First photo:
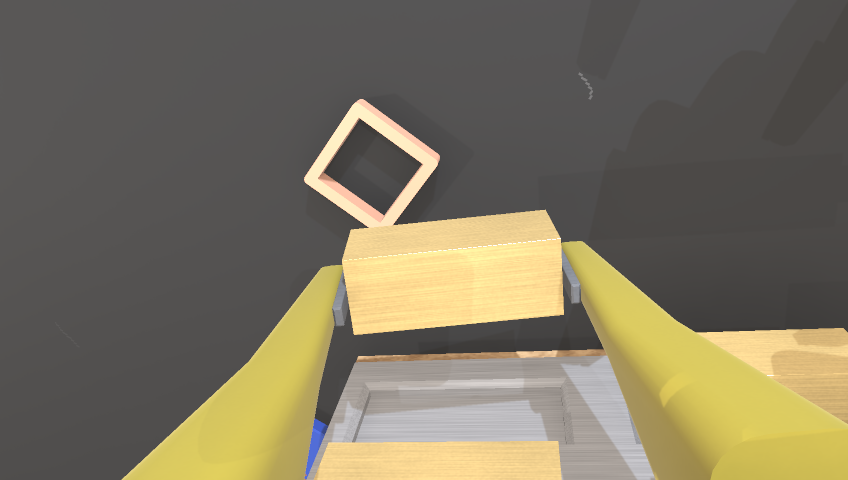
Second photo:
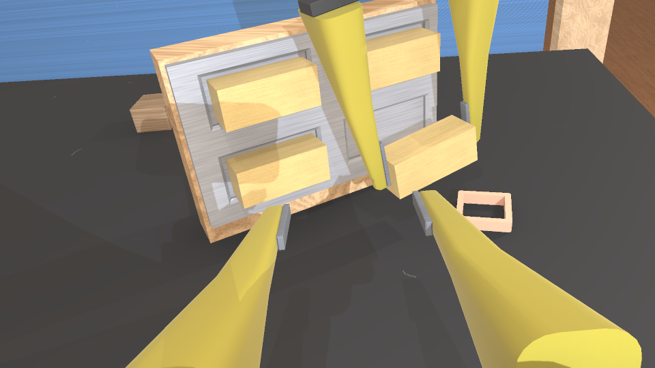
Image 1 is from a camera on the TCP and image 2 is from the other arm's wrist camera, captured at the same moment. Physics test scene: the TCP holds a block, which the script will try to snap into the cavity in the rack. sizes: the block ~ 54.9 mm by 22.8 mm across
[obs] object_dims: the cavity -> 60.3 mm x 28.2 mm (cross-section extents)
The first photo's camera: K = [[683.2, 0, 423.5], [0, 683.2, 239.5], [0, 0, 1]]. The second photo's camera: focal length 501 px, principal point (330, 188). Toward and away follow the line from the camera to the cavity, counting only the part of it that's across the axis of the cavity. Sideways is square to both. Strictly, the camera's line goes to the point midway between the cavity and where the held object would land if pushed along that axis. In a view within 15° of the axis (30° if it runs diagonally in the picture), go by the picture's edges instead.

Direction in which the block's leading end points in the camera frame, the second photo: [-0.44, -0.43, 0.79]
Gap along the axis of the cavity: 34.4 mm
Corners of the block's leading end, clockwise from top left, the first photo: (361, 297), (548, 278), (563, 314), (353, 335)
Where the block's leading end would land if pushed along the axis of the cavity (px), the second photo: (385, 129)
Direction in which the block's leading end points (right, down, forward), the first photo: [0.11, 0.93, 0.35]
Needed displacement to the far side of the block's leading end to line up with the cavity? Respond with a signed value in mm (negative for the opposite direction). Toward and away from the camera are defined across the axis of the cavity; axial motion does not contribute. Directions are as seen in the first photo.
0.5
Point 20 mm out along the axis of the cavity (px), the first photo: (452, 351)
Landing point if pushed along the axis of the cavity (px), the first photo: (466, 410)
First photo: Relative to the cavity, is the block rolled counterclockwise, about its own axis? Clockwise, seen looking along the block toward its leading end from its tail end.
Yes
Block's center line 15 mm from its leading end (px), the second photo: (431, 158)
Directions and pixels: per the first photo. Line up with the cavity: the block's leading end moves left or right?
Left
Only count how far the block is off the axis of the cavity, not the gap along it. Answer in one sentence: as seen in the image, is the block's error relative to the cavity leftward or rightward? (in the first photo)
Its error is rightward.
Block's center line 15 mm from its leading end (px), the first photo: (451, 255)
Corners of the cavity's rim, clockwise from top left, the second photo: (346, 121), (427, 96), (427, 135), (350, 160)
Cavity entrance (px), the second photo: (388, 128)
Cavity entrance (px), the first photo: (459, 410)
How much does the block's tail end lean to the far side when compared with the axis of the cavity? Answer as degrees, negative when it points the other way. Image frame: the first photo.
0.0
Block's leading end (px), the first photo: (456, 305)
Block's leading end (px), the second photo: (416, 148)
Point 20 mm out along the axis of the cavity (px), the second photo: (406, 139)
